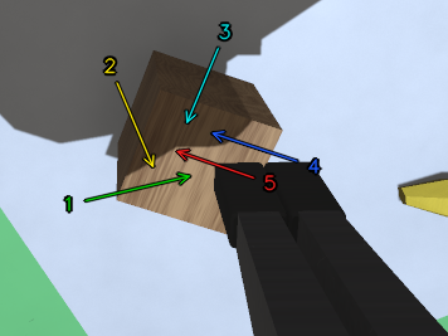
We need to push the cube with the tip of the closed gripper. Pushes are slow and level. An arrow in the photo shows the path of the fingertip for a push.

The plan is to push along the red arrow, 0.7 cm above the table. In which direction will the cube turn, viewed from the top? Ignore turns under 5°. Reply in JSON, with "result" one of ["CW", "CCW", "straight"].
{"result": "CW"}
